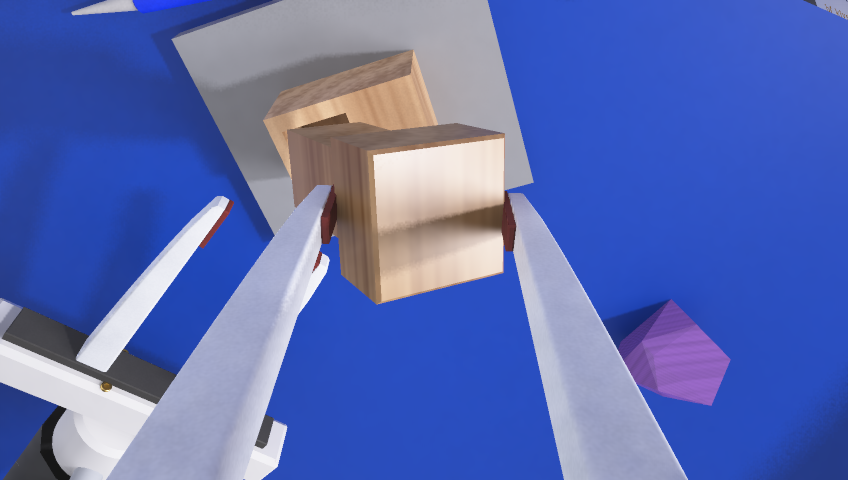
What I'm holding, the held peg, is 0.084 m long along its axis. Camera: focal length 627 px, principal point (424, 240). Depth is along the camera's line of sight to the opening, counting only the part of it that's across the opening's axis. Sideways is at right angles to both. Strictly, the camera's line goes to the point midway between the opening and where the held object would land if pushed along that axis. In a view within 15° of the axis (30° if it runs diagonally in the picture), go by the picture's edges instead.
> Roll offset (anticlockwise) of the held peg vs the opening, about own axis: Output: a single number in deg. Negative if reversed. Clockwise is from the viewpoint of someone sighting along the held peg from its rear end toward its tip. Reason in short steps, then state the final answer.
Across its tip, its midline runs from (323, 128) to (329, 197)
Matched to the opening, that would run from (312, 131) to (340, 194)
So it's rolled about 20° clockwise
Answer: -20
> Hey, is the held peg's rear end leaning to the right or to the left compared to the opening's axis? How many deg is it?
22° right
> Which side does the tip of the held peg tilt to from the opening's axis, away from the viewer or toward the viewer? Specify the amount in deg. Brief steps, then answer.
Tip at (326, 163)
50 mm back along its center line: (386, 191)
If it were straight, that would be at (301, 236)
The difference has a component of 56.7 px toward the viewer
At about 2.88 px/mm, that's 56.7 / 2.88 = 19.7 mm
Its rear end leans asin(19.7 / 50) = 23° that way, so its tip points away from the viewer
Answer: 23° away
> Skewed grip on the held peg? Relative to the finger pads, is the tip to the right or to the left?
Left
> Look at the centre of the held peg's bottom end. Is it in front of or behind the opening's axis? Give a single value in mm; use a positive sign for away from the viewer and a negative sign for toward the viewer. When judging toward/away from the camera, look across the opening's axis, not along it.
-11.5
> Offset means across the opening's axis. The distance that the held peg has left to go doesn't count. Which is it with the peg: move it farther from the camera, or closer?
Move it farther from the camera, 11.5 mm.
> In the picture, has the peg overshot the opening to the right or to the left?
It has overshot to the right.
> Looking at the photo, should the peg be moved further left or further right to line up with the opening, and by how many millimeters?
Further left, 1.4 mm
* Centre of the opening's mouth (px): (326, 152)
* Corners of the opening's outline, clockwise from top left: (281, 132), (345, 112), (369, 172), (309, 190)
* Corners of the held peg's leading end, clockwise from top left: (288, 131), (357, 124), (361, 192), (295, 203)
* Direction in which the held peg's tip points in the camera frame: [-0.48, -0.27, 0.83]
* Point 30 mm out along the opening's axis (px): (314, 186)
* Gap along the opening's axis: 31.2 mm
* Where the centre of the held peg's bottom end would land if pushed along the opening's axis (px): (338, 130)
